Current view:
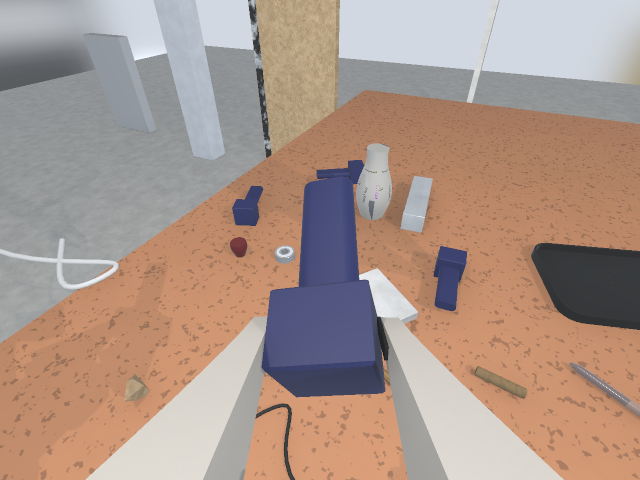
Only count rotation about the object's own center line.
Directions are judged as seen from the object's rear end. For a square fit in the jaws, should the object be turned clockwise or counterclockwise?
Clockwise
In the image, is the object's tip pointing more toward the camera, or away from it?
Away
